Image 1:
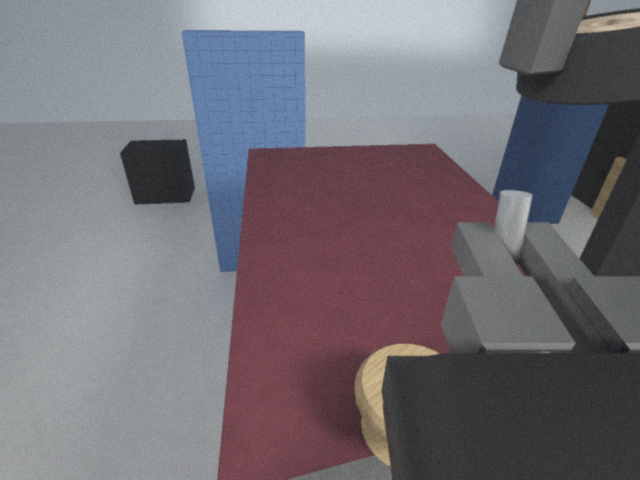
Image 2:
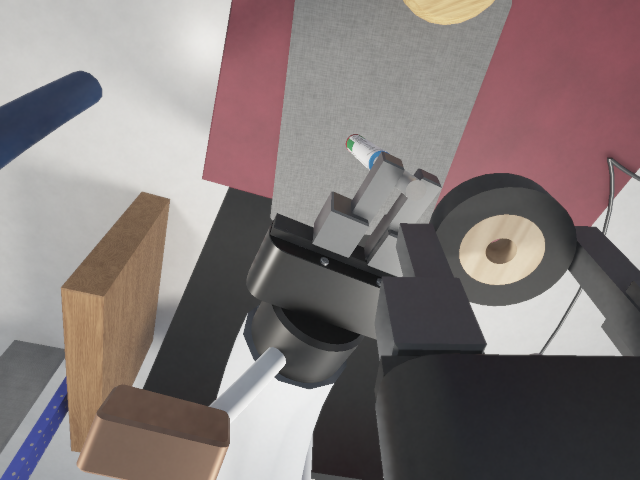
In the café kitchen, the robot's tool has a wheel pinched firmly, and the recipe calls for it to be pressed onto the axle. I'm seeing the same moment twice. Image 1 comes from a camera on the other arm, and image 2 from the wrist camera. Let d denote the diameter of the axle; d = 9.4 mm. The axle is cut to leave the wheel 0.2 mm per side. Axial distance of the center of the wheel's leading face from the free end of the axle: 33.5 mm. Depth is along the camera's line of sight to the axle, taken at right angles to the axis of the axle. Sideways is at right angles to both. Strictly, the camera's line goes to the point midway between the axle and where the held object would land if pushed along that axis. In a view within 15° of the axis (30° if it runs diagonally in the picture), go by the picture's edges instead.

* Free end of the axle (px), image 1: (516, 193)
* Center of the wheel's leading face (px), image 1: (601, 82)
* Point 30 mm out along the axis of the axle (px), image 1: (534, 95)
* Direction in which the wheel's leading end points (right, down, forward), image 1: [0.19, 0.83, 0.52]
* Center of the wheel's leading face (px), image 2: (490, 231)
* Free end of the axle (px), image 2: (416, 190)
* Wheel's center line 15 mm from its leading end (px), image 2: (500, 249)
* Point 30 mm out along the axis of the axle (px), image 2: (442, 210)
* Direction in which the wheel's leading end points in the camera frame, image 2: [0.16, -0.45, 0.88]
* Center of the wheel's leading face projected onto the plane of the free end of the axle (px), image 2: (453, 205)
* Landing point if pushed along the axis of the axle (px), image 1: (574, 193)
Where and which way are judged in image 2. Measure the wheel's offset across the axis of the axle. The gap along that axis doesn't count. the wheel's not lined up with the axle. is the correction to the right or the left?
to the left
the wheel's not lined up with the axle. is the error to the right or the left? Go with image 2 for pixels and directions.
to the right
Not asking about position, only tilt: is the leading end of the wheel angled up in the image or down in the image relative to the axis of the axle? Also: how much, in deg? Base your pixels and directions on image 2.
Up, 5.3°
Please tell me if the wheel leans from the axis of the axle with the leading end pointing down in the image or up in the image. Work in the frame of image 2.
Up
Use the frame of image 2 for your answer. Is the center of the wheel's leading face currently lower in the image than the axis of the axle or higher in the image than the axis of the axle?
Lower
